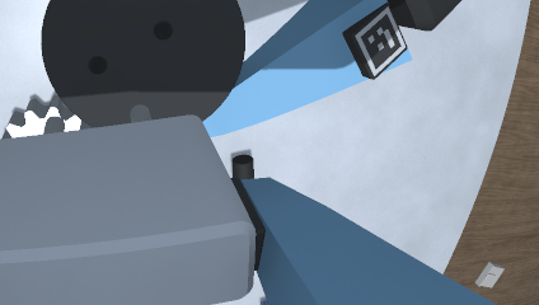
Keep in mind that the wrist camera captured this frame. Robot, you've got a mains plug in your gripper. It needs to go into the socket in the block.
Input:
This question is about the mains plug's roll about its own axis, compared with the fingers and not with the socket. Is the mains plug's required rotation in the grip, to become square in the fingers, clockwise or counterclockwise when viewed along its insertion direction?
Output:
Clockwise
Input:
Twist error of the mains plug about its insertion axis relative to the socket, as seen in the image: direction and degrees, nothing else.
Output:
clockwise 22°
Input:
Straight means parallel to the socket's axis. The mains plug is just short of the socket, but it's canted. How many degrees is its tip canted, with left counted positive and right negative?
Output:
+5°
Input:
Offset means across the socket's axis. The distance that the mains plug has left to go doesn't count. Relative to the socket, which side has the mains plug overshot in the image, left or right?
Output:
Left
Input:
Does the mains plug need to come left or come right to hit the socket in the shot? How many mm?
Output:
Right, 6 mm
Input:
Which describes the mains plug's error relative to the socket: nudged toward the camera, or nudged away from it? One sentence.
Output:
It's nudged away from the camera.
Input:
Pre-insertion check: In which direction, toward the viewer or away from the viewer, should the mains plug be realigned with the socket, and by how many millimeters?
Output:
Toward the viewer, 12 mm
